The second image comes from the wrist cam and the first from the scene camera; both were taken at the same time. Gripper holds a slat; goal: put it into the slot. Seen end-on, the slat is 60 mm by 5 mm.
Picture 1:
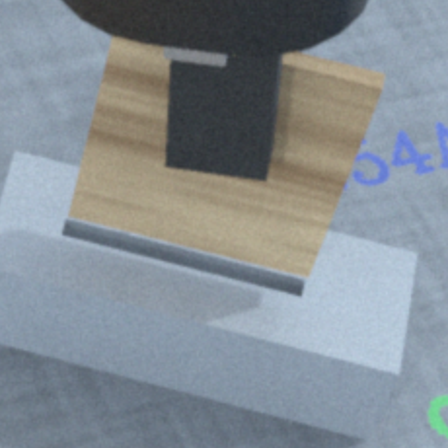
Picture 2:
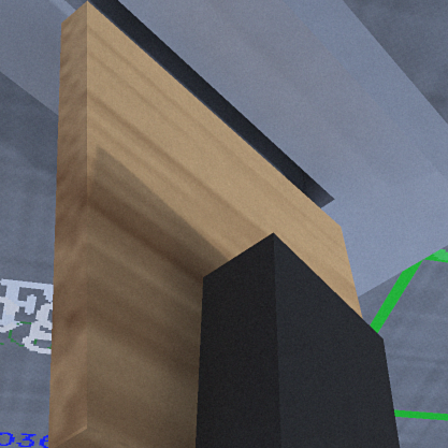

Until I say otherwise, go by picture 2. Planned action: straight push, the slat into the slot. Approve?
Yes. It's lined up and straight, so push it straight in.
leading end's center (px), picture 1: [189, 240]
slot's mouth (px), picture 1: [183, 257]
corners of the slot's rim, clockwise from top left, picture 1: [65, 218], [305, 279], [301, 297], [61, 235]
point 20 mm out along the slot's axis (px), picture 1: [199, 206]
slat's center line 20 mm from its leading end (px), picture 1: [206, 187]
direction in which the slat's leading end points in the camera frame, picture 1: [-0.08, 0.59, 0.80]
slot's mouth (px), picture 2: [214, 109]
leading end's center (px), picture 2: [219, 137]
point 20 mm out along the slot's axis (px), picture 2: [225, 195]
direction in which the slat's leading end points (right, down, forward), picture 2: [-0.14, -0.77, 0.62]
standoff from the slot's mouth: 7 mm
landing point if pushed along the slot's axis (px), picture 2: [215, 110]
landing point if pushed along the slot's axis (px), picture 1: [183, 257]
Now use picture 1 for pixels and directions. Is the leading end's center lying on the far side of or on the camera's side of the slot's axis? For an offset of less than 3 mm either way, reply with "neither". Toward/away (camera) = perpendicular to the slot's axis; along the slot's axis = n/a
neither
